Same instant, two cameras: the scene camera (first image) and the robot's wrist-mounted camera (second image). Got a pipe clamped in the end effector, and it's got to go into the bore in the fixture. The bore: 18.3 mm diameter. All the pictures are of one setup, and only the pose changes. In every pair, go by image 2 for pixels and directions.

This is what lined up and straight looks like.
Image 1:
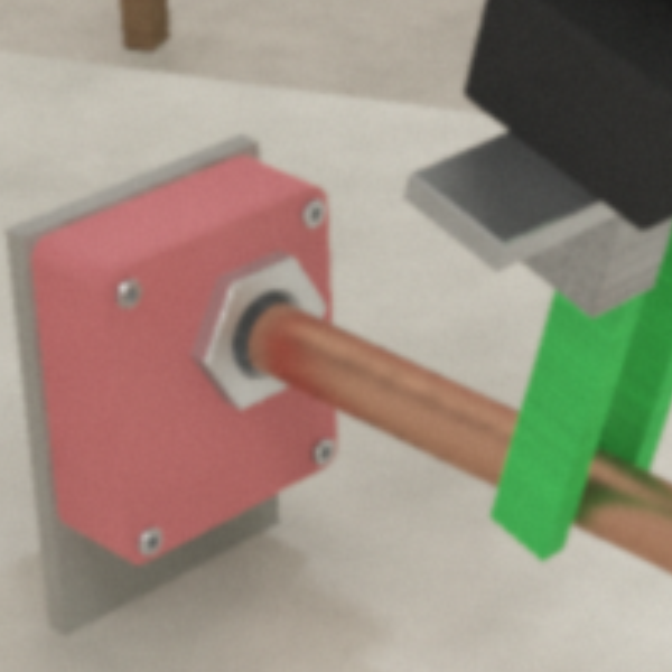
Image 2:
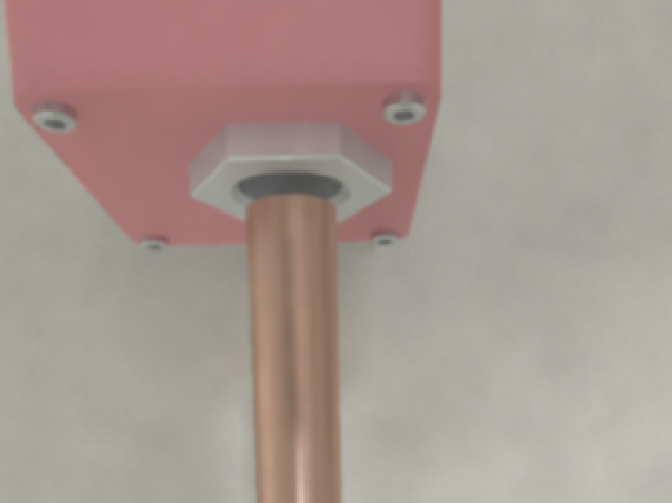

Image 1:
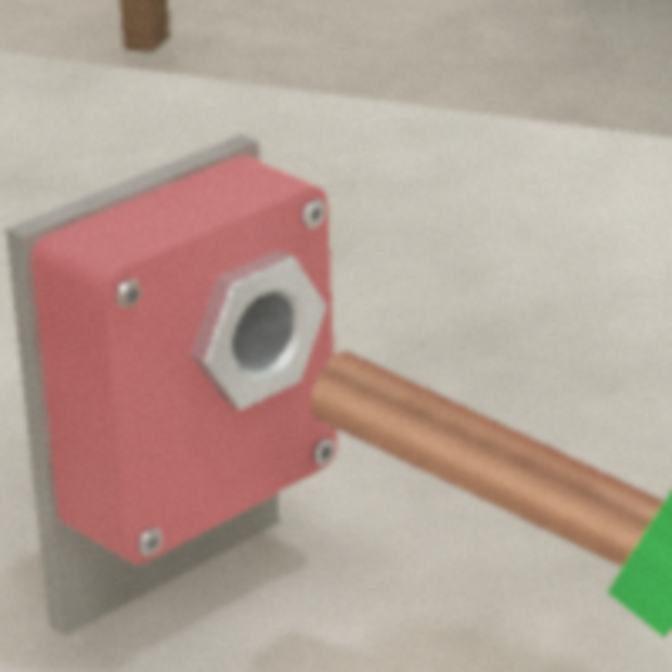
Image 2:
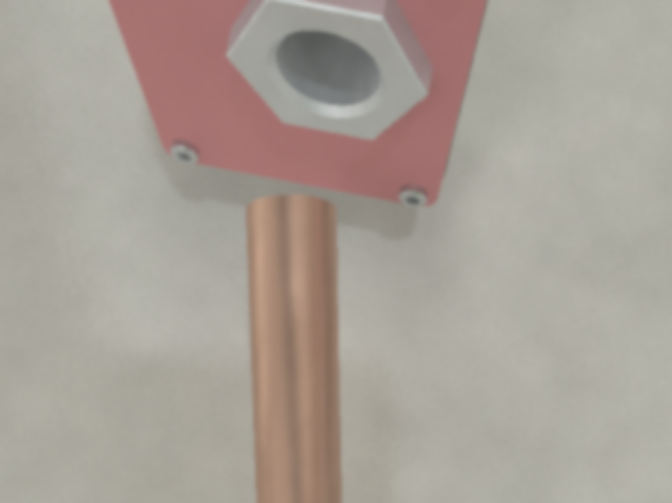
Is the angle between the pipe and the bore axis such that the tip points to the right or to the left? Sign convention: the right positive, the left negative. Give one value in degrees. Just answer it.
-13

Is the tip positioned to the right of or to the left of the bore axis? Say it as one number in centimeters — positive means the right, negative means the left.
-0.17

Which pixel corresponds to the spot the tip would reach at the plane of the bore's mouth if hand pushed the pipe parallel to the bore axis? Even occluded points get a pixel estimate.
(314, 87)

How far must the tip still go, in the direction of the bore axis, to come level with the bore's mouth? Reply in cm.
2.24 cm

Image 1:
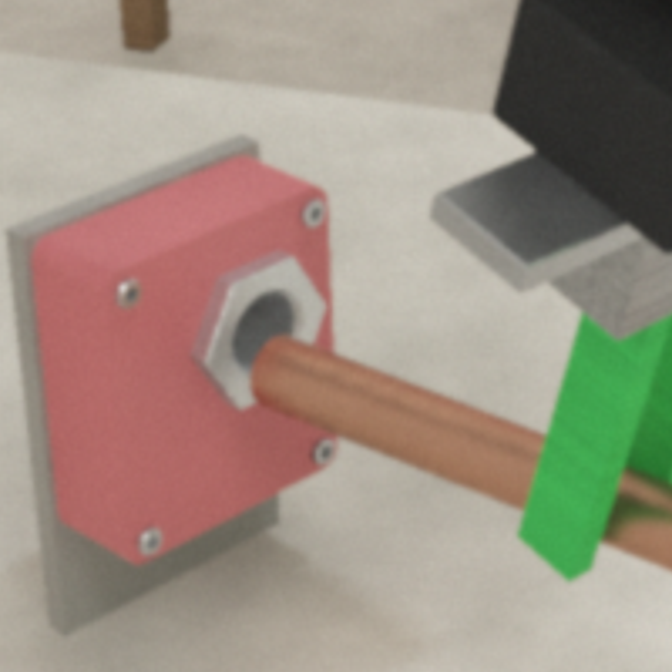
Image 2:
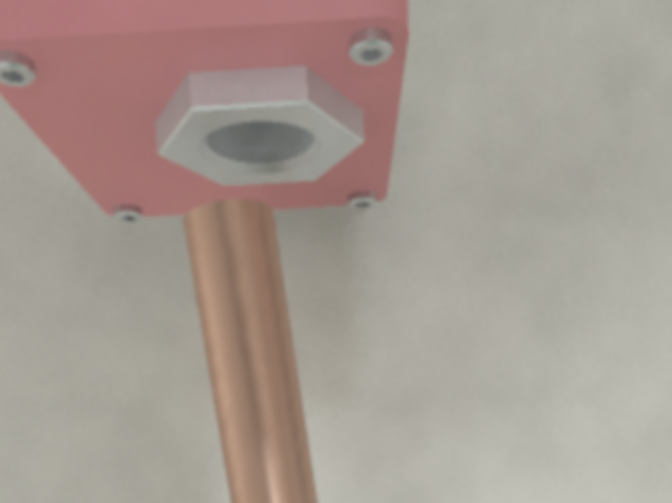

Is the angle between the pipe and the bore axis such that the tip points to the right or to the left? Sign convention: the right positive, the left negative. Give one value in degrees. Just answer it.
-6

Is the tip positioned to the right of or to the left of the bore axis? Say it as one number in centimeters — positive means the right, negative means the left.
-0.64

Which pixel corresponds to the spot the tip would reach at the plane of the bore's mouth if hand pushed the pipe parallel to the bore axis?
(224, 158)

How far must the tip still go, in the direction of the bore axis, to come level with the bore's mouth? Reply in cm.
0.96 cm

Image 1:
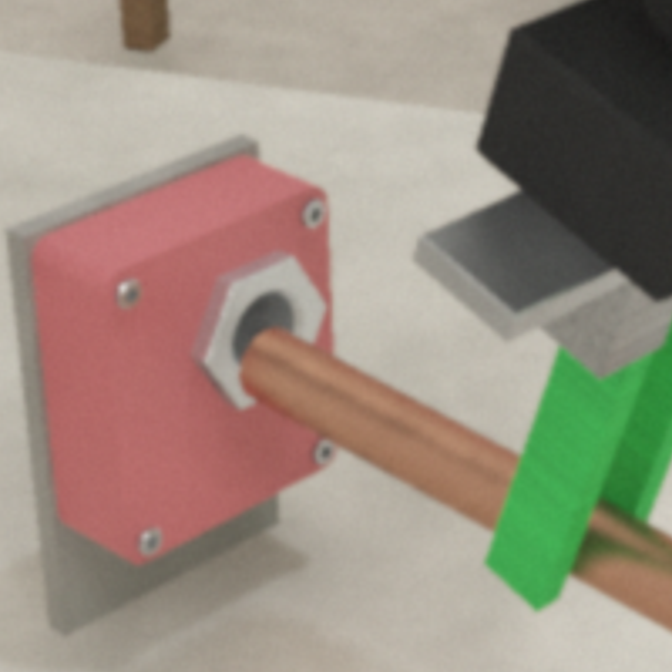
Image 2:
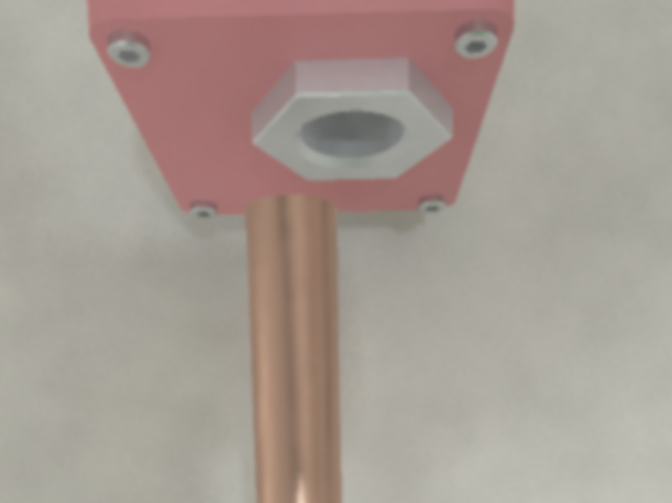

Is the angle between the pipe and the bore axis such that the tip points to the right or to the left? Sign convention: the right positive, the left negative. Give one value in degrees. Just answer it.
0

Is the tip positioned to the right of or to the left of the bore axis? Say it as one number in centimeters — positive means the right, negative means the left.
-1.10

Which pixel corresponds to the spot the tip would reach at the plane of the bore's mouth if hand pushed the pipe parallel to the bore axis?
(289, 138)

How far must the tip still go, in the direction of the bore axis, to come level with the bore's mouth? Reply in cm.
1.21 cm

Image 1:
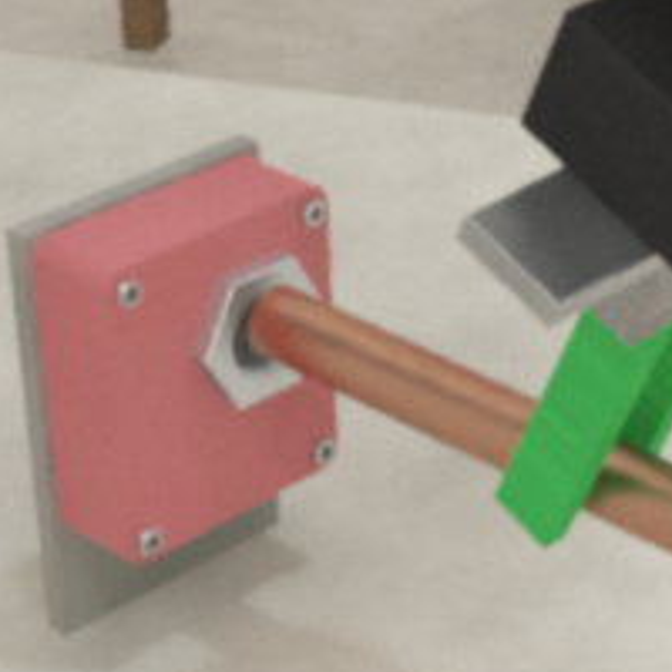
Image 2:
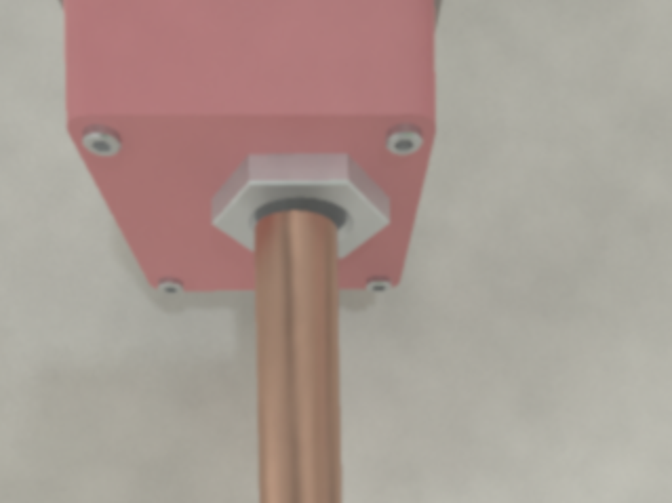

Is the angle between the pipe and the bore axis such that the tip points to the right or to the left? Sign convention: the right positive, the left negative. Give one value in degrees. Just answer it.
0

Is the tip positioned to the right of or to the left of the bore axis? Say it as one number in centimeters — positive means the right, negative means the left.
-0.11

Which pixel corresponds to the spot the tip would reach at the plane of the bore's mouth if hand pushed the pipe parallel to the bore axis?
(295, 211)

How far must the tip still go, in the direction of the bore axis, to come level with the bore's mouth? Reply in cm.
0.40 cm
